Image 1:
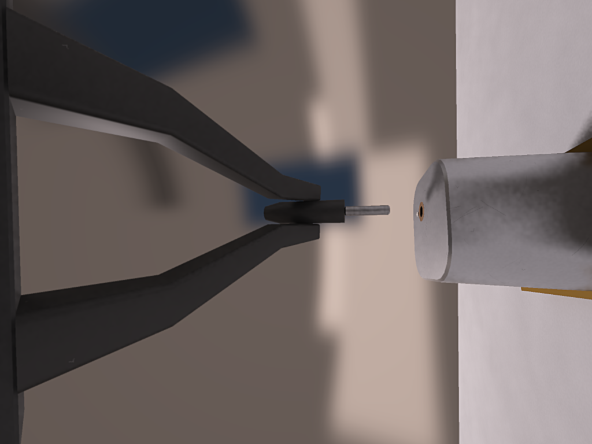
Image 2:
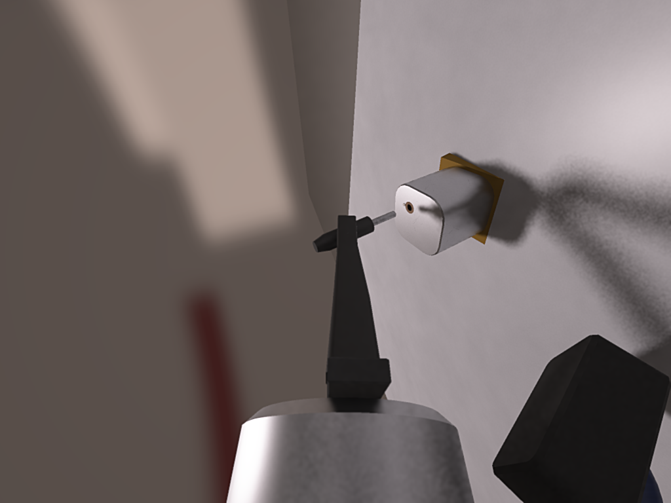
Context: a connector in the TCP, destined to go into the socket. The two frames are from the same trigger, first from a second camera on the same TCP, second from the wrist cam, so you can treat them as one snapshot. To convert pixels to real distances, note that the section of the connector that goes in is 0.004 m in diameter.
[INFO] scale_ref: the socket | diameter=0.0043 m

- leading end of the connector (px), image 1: (389,209)
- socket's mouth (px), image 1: (421,211)
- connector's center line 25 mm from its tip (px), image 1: (327,211)
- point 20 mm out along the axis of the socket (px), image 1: (368,211)
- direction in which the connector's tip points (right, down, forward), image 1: [0.97, -0.02, -0.25]
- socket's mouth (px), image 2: (409,207)
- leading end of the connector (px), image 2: (394,213)
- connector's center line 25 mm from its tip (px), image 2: (359,228)
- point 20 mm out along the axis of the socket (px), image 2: (383,218)
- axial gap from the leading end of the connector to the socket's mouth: 11.9 mm
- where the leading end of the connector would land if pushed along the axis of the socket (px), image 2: (410,207)
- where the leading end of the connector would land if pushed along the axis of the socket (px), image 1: (421,209)

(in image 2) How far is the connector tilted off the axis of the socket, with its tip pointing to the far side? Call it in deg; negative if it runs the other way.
-1

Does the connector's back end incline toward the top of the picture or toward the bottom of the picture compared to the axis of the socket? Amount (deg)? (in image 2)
1° down

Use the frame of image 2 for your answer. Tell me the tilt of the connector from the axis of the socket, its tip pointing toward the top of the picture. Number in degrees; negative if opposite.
1

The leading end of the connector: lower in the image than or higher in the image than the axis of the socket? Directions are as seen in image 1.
higher

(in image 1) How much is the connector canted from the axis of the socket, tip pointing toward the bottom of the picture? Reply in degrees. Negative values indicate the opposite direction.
-1

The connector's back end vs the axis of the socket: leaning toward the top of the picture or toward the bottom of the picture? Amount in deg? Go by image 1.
1° down
